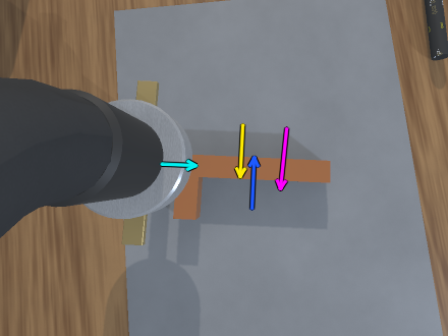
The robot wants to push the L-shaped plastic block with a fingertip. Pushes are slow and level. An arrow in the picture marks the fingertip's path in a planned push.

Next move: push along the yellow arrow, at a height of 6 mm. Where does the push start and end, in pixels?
From (242, 125) to (240, 176)

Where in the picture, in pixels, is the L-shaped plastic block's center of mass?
(240, 174)

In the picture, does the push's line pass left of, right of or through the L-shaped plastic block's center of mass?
Through it

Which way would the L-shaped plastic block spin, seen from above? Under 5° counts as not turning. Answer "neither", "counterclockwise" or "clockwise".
neither
